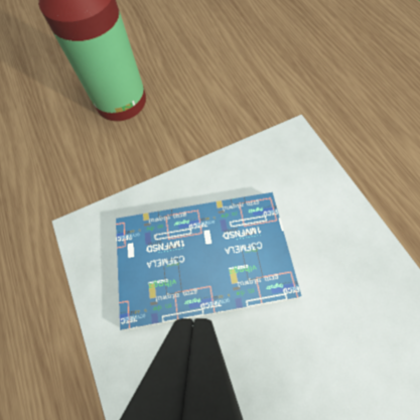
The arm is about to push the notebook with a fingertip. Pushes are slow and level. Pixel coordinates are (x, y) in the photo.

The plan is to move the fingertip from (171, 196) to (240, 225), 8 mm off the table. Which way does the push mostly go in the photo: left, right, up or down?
right

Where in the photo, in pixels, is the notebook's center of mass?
(203, 256)

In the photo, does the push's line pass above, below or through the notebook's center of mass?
Above it

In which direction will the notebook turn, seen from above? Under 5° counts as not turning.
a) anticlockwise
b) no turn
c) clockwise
c
